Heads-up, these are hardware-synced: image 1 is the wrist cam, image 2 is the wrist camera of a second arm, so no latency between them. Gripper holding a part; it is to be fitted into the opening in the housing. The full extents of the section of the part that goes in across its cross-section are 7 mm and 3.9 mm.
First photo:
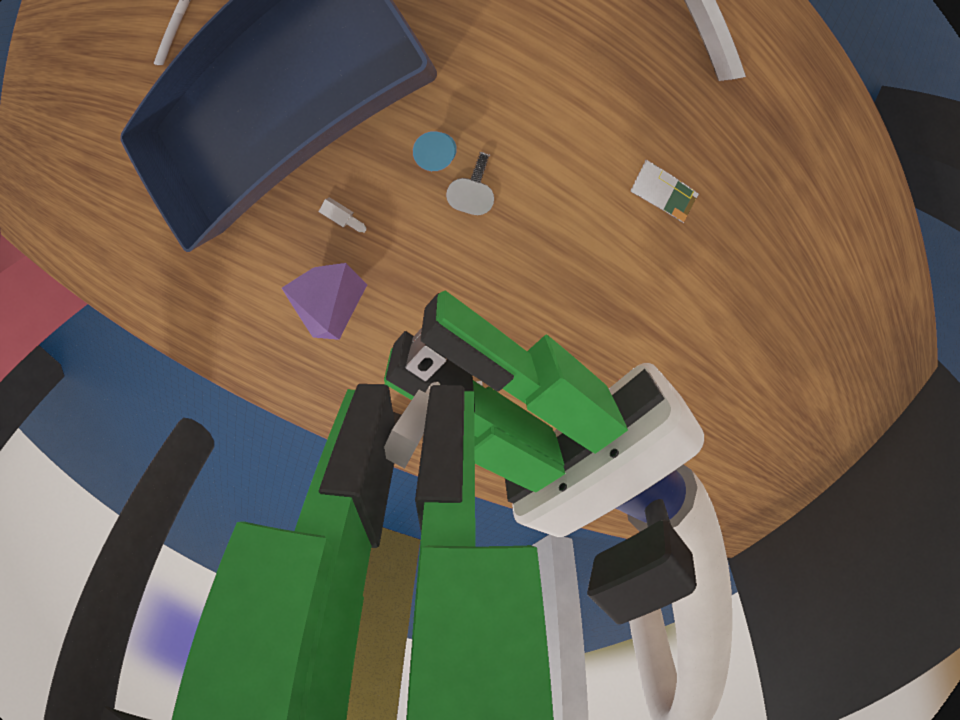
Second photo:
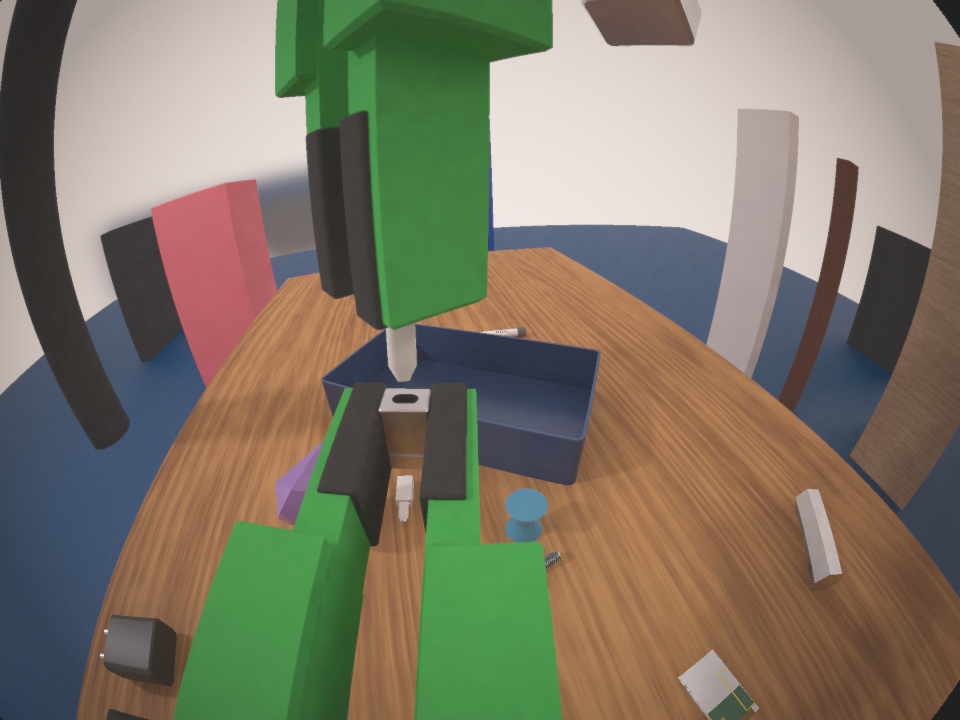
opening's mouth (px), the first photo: (425, 364)
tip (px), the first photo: (436, 385)
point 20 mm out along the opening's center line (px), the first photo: (419, 398)
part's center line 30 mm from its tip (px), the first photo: (408, 433)
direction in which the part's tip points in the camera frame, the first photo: [0.21, -0.41, 0.89]
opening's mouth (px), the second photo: (405, 398)
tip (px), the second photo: (403, 380)
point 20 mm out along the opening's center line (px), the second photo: (398, 333)
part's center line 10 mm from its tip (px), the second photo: (401, 340)
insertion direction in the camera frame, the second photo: [0.00, 0.86, 0.51]
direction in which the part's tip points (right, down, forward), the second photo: [0.01, 0.96, 0.28]
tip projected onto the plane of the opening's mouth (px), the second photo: (407, 411)
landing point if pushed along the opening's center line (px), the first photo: (438, 369)

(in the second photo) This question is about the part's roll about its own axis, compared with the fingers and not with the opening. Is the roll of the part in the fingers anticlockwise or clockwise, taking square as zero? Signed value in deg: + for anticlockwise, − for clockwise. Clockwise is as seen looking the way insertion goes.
-25

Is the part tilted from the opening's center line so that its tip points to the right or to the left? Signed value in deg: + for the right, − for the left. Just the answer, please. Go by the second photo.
-2

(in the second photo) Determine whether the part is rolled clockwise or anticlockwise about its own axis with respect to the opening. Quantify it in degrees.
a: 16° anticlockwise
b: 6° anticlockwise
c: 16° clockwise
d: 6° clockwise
a

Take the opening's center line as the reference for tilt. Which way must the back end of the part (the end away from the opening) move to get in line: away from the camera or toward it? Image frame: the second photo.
Toward it

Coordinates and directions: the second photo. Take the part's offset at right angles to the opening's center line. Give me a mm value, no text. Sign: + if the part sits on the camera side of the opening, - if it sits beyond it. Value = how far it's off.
5.5
